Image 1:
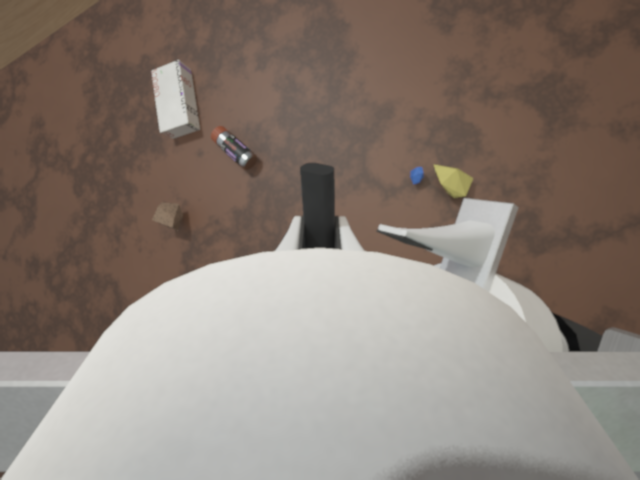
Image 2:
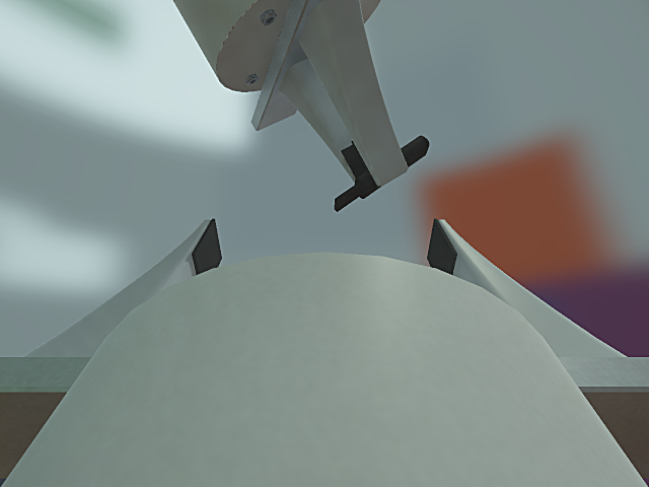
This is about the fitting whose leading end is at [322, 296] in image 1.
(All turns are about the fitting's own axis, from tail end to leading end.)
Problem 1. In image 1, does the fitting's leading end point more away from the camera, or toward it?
away

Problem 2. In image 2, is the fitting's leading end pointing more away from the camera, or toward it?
toward

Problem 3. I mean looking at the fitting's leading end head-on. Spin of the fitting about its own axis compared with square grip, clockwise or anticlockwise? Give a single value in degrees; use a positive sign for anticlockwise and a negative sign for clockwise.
31
